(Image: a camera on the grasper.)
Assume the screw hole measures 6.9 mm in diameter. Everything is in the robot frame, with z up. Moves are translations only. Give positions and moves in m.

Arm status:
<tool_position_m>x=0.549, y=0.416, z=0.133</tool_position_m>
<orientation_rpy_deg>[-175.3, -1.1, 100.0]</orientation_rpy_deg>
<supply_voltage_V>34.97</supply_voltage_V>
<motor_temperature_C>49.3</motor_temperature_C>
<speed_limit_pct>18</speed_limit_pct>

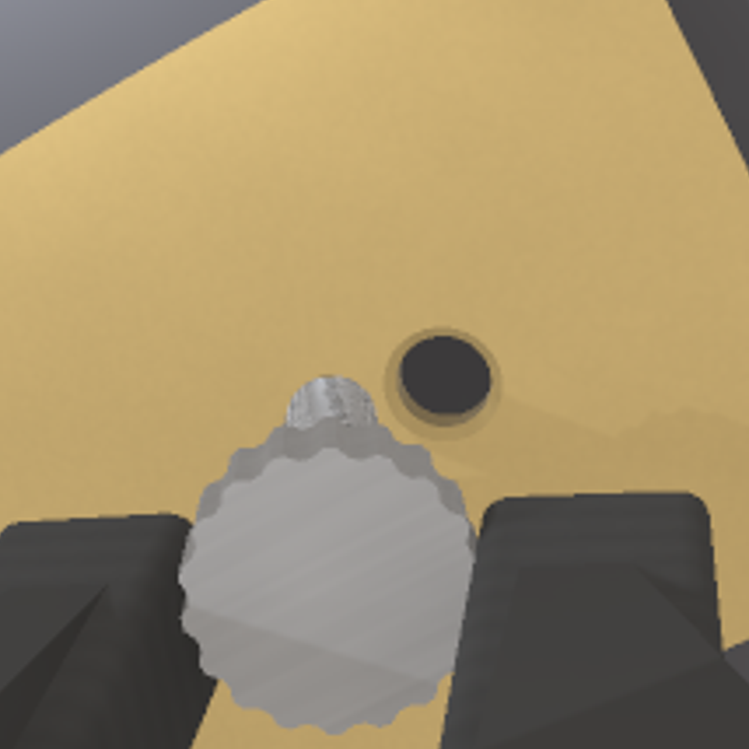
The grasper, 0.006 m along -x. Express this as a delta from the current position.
x=-0.006, y=0.000, z=0.000
